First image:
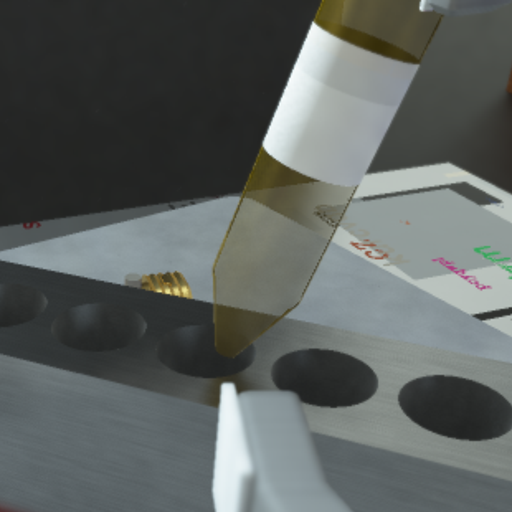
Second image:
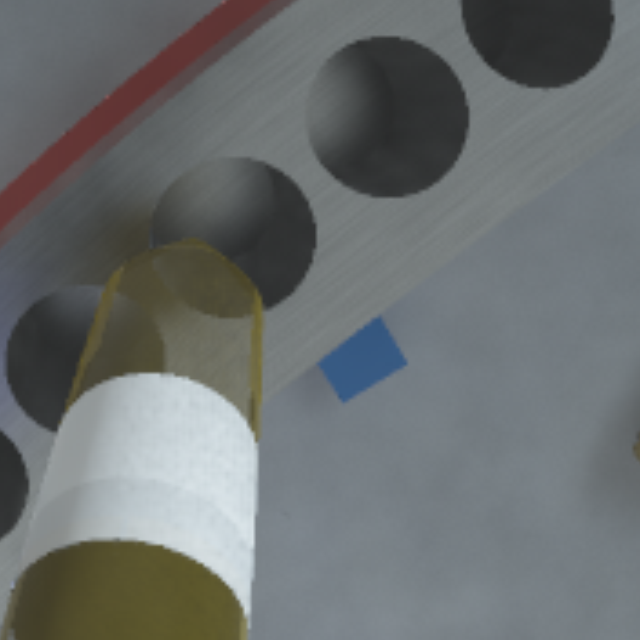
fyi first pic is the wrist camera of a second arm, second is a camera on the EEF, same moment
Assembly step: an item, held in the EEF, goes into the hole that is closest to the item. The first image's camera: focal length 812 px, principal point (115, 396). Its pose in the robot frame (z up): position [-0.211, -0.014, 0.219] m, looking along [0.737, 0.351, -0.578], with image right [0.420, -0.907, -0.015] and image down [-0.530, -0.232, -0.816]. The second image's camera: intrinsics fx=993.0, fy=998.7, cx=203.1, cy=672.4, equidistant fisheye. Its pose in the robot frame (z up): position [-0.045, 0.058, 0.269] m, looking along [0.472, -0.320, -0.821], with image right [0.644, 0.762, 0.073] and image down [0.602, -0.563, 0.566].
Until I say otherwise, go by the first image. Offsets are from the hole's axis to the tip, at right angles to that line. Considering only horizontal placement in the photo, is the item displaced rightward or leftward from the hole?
It's displaced rightward.
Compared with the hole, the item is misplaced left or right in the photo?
Right
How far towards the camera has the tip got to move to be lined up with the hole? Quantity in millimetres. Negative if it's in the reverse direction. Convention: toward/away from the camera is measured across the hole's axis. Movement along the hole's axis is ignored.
-5
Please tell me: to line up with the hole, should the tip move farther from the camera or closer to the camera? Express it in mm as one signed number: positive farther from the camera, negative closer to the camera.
5
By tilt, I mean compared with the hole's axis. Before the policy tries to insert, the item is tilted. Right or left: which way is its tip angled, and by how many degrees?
Left, 18 degrees
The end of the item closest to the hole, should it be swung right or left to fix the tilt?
It should be swung right.
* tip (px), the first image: (225, 351)
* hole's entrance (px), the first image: (205, 350)
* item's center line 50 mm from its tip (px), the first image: (295, 197)
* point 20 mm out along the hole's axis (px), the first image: (208, 291)
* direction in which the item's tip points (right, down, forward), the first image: [-0.29, 0.77, 0.57]
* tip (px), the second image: (193, 254)
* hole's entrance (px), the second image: (233, 238)
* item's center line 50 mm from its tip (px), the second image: (164, 413)
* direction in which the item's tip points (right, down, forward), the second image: [0.07, -0.77, 0.64]
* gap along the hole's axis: 3 mm
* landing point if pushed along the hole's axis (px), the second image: (192, 251)
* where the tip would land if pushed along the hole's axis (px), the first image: (225, 360)
